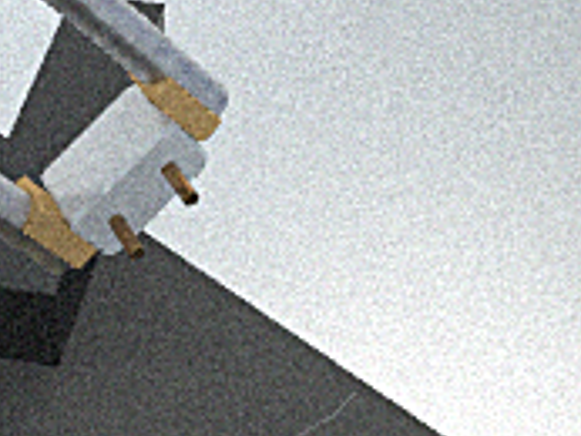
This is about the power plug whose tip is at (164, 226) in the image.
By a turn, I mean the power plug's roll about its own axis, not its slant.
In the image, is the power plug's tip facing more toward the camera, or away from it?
toward
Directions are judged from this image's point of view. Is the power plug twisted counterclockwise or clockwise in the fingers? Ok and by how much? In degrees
clockwise, 1 degree
